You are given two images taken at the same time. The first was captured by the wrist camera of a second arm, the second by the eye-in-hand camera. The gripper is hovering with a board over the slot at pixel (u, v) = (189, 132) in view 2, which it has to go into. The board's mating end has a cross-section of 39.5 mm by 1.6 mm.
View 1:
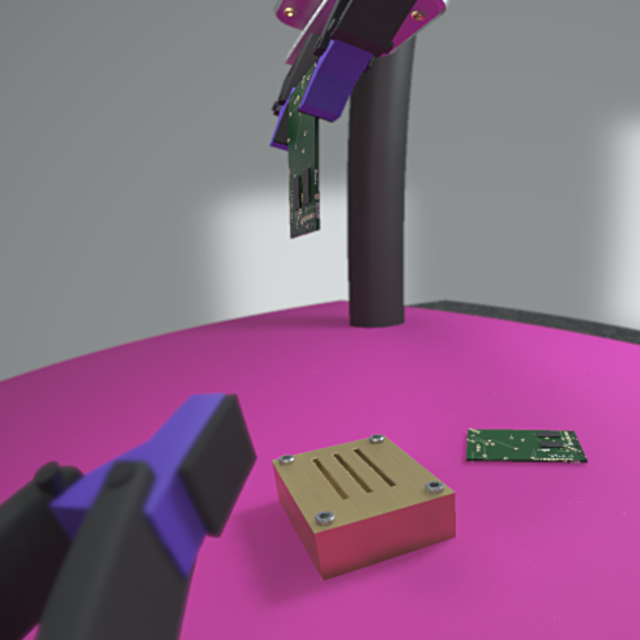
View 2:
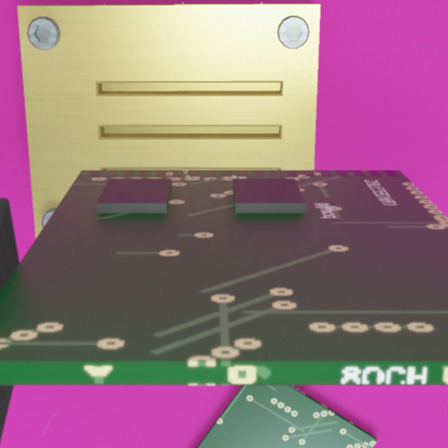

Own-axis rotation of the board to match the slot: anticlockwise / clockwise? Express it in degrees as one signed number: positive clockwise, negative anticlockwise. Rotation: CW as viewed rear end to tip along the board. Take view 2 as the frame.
-0.4
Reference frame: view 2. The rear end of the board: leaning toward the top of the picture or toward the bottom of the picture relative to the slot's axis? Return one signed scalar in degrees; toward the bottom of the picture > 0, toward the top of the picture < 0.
0.2
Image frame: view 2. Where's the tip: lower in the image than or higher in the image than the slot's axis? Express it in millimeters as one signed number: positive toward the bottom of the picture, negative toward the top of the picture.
-8.4
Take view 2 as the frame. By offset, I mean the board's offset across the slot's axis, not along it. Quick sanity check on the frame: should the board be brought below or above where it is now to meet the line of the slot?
Below
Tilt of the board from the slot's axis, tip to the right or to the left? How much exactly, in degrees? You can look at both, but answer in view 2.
left, 2.3°
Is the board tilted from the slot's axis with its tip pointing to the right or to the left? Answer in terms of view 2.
left
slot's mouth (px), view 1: (351, 470)
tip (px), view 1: (303, 235)
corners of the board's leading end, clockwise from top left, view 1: (290, 239), (315, 230), (320, 230), (294, 238)
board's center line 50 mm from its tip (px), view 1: (302, 104)
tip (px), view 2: (240, 176)
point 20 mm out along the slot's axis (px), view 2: (183, 147)
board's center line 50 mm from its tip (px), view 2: (263, 316)
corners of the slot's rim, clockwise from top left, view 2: (99, 126), (280, 126), (279, 137), (100, 137)
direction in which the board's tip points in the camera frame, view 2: [0.00, -0.37, 0.93]
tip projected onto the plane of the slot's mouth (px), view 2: (243, 93)
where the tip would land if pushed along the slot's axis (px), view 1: (322, 464)
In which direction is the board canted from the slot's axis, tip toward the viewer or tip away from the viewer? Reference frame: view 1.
toward
